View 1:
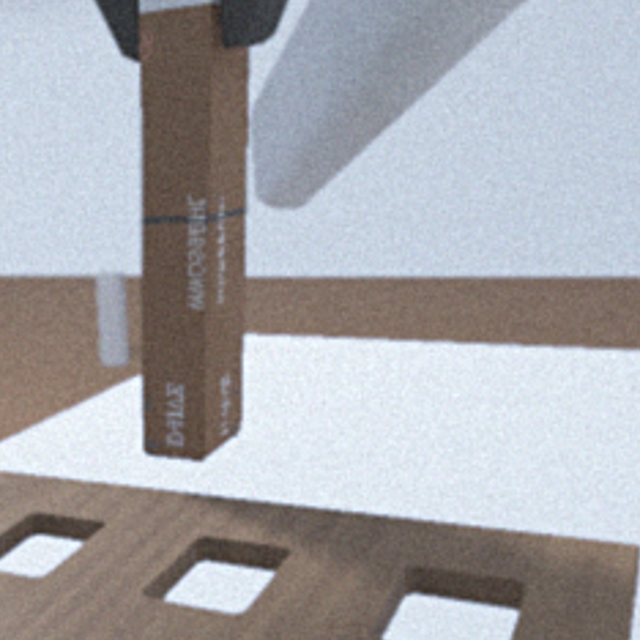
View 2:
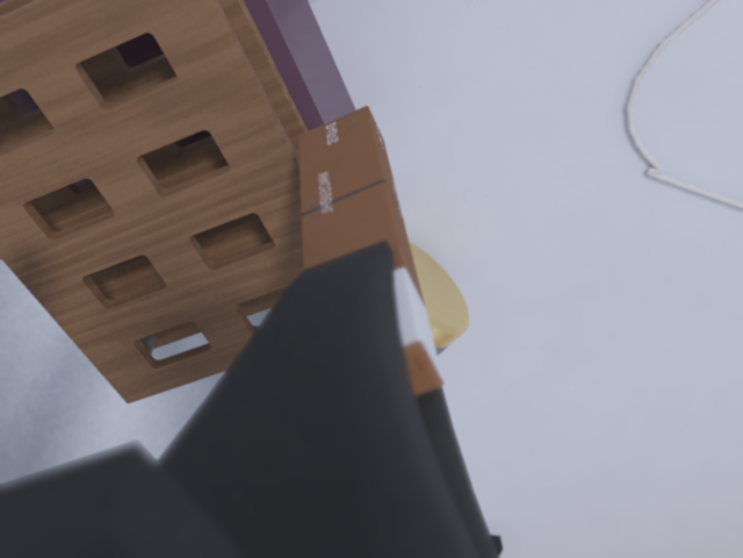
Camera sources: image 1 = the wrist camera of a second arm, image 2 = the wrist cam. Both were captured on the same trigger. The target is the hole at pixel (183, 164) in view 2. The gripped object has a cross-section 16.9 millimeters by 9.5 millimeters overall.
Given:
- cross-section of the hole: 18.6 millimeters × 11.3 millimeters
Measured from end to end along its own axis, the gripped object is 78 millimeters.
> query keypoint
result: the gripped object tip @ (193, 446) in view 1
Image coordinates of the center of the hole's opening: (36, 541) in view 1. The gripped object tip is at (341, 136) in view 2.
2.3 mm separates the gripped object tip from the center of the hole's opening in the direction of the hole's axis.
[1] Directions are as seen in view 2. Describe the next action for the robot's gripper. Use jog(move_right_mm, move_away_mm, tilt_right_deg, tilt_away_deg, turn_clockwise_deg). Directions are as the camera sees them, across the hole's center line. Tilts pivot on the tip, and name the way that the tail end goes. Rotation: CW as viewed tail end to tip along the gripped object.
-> jog(-33.3, 15.1, -3, 1, 1)

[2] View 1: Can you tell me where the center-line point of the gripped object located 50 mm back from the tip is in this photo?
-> (196, 94)

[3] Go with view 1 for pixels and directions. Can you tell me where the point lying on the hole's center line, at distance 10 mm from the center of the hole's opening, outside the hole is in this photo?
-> (31, 467)

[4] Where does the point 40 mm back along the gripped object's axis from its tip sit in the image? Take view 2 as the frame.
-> (355, 236)

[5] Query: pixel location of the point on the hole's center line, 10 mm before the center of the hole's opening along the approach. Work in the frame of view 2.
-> (176, 185)

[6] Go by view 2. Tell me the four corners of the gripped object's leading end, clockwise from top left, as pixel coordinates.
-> (300, 135), (365, 106), (380, 138), (317, 165)

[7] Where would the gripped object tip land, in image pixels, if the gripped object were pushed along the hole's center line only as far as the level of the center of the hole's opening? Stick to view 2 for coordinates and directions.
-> (340, 132)

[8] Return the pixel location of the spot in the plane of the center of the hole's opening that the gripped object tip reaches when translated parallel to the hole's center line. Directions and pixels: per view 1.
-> (193, 461)

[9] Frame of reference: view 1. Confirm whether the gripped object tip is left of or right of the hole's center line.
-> Right

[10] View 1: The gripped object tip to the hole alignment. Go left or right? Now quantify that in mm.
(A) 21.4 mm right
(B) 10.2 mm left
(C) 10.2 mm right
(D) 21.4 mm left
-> D

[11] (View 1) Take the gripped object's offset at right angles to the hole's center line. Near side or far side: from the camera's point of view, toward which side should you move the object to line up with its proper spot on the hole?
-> Near side

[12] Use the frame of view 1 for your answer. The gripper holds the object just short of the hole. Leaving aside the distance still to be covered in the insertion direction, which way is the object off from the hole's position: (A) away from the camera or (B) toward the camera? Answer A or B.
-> A
